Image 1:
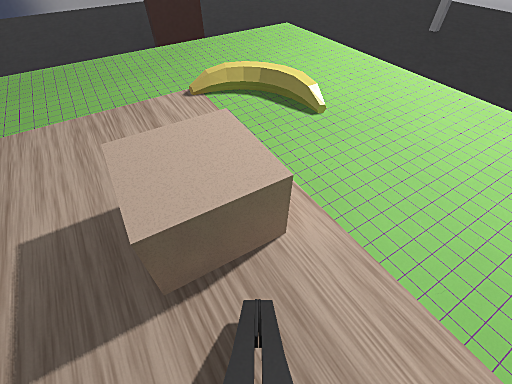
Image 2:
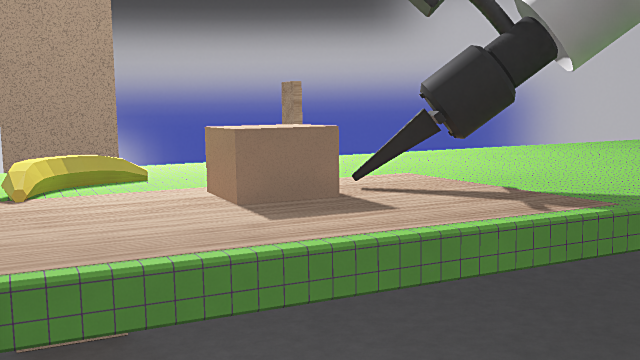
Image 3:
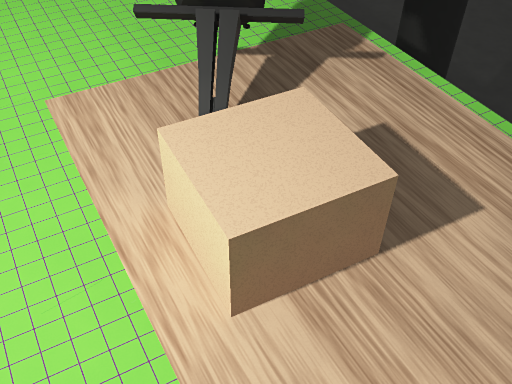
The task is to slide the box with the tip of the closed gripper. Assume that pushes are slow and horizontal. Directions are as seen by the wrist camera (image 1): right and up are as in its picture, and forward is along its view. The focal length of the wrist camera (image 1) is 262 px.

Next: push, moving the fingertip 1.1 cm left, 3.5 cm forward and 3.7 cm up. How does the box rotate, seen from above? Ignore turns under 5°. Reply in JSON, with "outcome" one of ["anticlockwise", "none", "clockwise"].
{"outcome": "anticlockwise"}

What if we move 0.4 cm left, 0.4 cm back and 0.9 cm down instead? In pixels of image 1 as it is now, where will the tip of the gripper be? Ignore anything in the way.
(251, 325)

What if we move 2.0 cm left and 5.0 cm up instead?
(220, 209)
